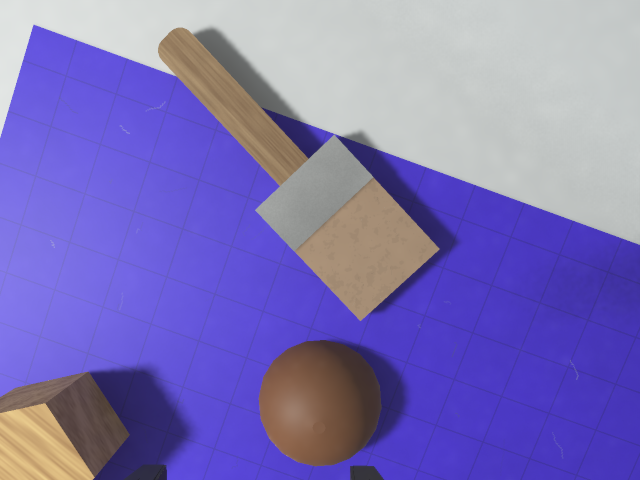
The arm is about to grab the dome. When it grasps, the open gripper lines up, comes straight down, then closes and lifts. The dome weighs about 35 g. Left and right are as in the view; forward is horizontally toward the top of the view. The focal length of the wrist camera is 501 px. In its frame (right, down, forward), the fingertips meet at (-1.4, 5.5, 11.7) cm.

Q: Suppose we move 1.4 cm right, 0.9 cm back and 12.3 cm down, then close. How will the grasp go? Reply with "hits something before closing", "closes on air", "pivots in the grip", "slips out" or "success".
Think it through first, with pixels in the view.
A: Open fingertips: (279, 348) and (368, 349)
Their height above the table: 0.7 cm
Way in: clear.
The fingers overlap it by 0.9 cm from their tips.
They meet a corner or a slope.
That's too steep for friction to hold.
Answer: slips out
